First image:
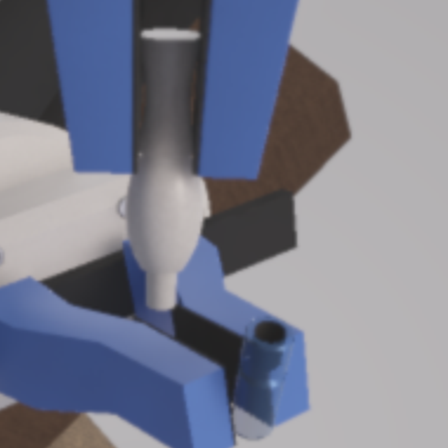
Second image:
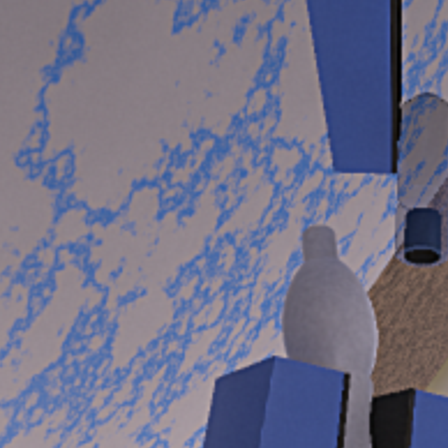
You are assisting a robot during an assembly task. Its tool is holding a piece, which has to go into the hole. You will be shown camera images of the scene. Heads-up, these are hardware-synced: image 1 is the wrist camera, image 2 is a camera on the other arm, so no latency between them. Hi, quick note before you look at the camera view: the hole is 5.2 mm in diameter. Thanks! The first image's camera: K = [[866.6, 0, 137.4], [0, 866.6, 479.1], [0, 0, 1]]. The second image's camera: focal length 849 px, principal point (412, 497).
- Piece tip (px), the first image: (160, 304)
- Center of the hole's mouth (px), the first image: (270, 331)
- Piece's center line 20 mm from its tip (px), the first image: (165, 173)
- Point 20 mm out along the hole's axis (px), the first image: (291, 227)
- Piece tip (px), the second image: (318, 236)
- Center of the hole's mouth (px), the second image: (422, 256)
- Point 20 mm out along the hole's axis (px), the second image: (417, 393)
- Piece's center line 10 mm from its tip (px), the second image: (325, 299)
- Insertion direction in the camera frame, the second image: [0.04, -0.99, 0.15]
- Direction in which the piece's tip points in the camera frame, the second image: [-0.14, -0.90, 0.42]
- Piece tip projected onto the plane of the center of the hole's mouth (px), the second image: (319, 215)
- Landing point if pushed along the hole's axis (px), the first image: (159, 318)
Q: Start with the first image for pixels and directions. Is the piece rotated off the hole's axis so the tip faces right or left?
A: Right
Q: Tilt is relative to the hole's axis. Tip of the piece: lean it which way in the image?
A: Left
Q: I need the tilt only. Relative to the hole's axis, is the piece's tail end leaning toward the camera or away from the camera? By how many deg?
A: Away, 19 degrees
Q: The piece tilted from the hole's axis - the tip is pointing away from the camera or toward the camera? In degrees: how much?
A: Toward, 19 degrees
